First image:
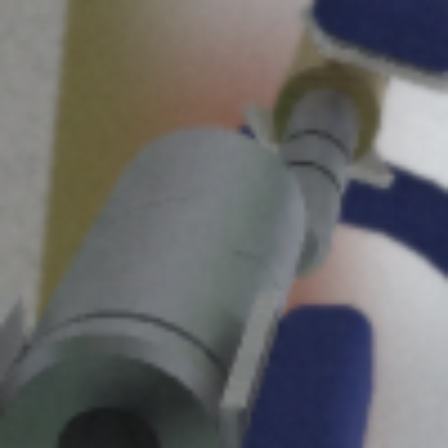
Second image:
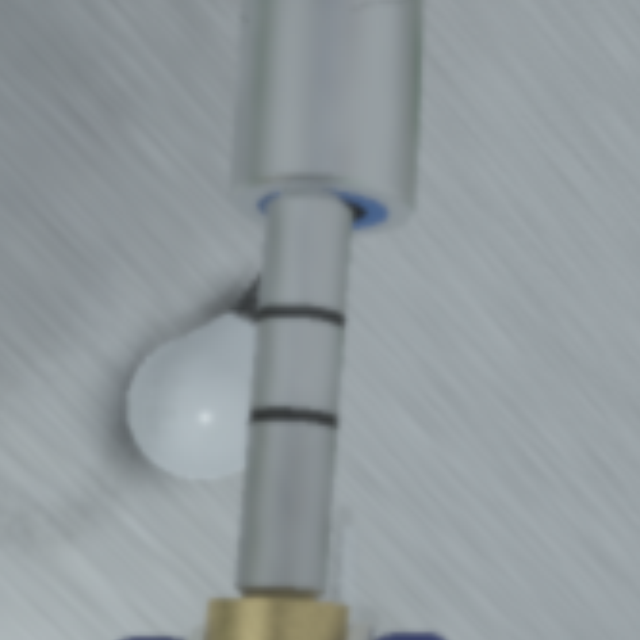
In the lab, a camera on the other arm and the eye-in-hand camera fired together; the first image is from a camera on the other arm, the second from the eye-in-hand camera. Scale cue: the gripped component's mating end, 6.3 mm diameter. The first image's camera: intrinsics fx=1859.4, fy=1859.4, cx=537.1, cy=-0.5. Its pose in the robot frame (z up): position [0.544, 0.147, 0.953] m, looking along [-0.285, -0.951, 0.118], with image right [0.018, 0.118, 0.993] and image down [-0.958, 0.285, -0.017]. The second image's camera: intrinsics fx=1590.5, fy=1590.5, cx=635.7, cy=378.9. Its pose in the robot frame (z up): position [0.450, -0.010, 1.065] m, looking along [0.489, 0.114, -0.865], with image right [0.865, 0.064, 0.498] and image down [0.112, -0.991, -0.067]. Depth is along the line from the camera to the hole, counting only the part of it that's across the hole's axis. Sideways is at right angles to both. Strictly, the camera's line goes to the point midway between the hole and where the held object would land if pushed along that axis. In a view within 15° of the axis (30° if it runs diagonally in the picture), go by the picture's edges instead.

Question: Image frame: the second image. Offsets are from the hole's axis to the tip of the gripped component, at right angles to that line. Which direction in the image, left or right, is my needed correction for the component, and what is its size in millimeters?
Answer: Right, 1 mm
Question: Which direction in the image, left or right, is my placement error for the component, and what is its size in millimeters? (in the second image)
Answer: Left, 1 mm
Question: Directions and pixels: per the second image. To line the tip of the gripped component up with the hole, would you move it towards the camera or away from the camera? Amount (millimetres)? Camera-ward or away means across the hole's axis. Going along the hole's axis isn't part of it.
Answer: Away, 6 mm
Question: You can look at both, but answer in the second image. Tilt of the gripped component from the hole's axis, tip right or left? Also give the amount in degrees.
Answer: Right, 1°
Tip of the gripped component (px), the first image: x=288, y=245
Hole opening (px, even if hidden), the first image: x=210, y=215
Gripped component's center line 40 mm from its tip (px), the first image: x=336, y=84
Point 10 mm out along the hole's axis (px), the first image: x=231, y=166
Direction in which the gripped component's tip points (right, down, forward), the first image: [0.01, 0.26, -0.96]
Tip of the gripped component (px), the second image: x=310, y=198
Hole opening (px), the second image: x=323, y=210
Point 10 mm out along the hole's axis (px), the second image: x=317, y=333
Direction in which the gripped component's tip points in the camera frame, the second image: [0.03, -0.98, 0.22]
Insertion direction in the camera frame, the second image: [0.00, -0.98, 0.22]
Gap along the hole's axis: 1 mm
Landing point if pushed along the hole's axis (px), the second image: x=311, y=183
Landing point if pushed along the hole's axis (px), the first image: x=286, y=252
